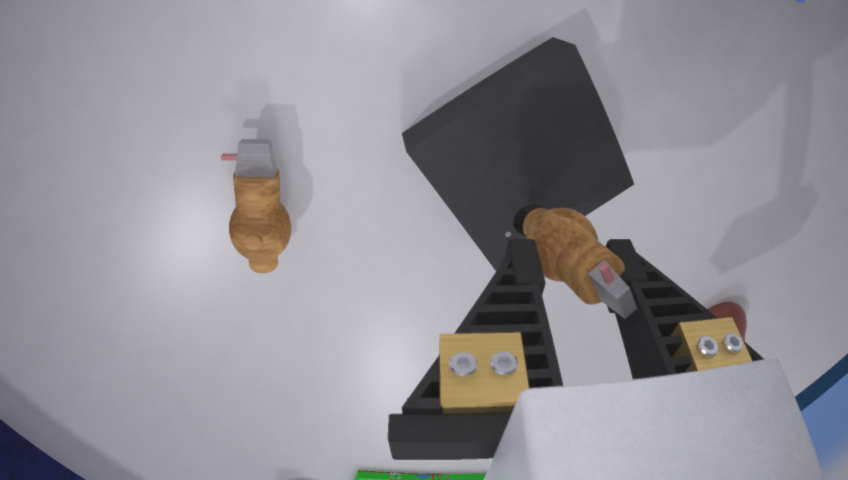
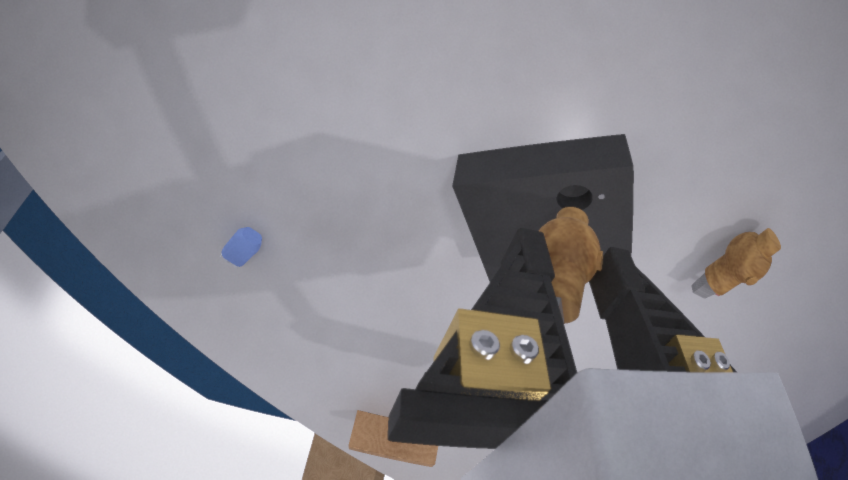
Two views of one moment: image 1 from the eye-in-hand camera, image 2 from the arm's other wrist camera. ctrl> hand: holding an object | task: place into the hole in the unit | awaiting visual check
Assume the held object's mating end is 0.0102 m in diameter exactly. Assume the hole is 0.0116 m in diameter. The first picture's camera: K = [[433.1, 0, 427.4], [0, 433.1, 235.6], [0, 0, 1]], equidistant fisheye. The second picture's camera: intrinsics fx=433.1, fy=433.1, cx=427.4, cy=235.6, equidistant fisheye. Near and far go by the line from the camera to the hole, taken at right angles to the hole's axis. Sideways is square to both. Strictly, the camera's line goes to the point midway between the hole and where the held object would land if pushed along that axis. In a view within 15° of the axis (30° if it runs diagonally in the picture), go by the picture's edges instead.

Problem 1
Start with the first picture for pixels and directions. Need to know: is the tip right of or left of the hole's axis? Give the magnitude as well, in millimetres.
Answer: Right, 1 mm
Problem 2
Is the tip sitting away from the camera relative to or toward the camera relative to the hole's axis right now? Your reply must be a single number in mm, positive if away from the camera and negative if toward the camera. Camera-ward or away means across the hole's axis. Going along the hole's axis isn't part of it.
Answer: -2
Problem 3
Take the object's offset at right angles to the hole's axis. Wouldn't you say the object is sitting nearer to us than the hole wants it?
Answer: Yes
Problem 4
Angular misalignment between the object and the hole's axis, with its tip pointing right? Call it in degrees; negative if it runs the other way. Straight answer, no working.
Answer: -10.6
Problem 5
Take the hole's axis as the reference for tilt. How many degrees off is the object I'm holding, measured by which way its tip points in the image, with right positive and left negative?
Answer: -10.6°
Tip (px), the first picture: [536, 222]
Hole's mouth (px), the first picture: [530, 219]
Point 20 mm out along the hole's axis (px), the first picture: [552, 255]
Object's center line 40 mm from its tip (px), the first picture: [617, 294]
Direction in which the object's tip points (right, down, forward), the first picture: [-0.31, -0.46, 0.83]
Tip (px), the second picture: [572, 218]
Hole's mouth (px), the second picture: [574, 198]
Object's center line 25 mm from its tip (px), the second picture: [559, 283]
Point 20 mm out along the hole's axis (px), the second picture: [578, 248]
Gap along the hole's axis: 6 mm
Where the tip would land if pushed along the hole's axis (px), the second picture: [571, 204]
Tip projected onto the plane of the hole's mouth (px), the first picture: [530, 212]
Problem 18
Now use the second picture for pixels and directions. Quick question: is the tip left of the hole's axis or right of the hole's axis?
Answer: Left
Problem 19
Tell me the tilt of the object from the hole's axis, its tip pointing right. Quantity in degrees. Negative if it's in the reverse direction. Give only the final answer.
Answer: 10.7
